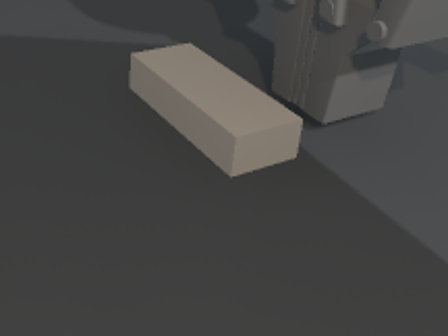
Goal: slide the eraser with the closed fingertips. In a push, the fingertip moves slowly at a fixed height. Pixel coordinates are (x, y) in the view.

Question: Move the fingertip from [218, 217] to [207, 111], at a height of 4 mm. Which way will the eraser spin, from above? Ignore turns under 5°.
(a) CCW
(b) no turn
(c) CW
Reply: a
